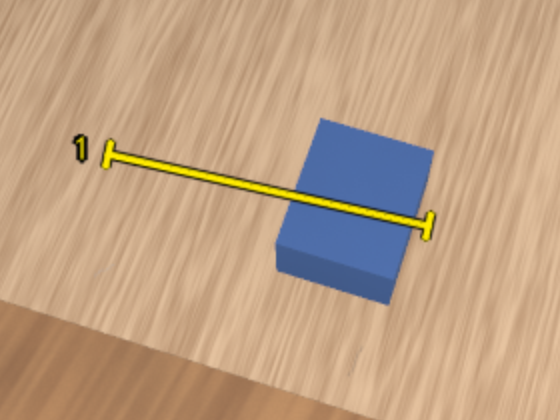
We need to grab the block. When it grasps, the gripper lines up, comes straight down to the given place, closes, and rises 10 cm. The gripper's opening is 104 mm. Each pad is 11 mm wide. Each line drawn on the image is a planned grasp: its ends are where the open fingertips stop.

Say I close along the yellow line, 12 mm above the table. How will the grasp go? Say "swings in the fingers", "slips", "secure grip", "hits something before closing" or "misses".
secure grip
